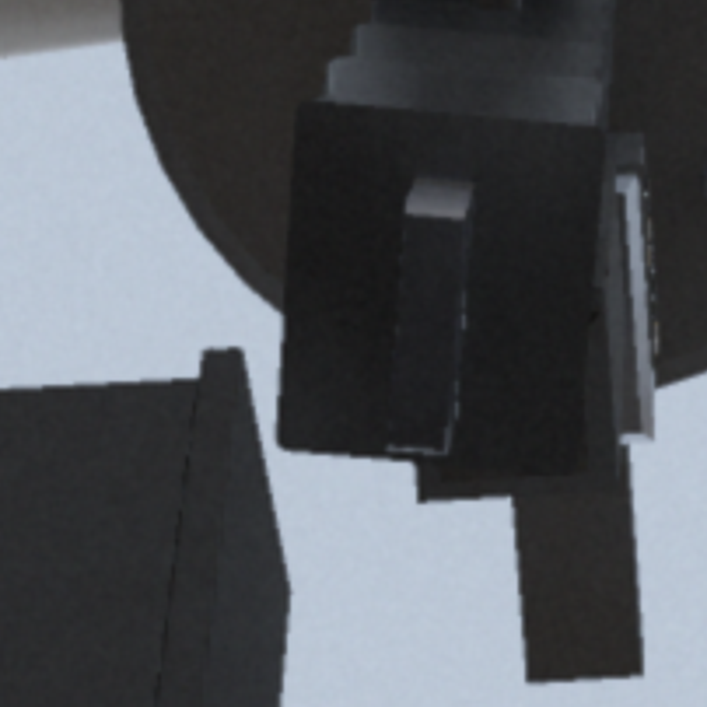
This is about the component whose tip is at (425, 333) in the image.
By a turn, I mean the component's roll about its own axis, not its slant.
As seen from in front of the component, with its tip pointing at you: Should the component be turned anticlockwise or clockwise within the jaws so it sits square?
anticlockwise

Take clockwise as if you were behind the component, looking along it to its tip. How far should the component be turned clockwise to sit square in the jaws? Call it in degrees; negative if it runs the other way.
9

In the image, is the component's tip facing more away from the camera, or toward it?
toward

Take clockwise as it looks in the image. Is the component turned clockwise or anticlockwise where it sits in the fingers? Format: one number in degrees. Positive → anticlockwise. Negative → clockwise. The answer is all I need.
-9
